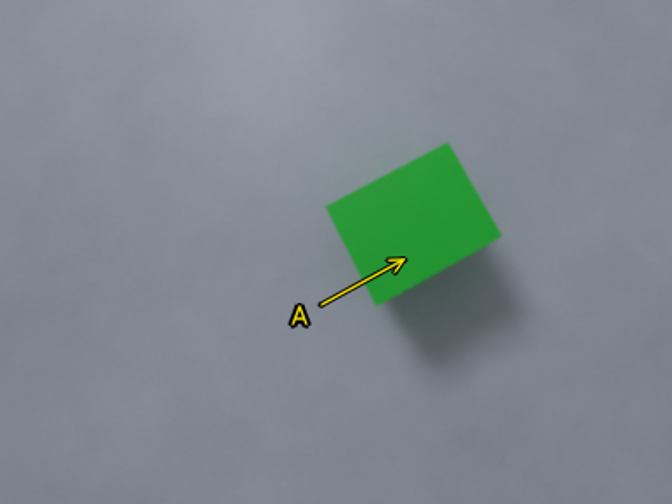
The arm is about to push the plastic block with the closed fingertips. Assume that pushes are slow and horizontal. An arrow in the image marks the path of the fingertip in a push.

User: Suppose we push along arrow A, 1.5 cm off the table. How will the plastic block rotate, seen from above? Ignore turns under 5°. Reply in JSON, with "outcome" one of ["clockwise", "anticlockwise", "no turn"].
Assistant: {"outcome": "anticlockwise"}
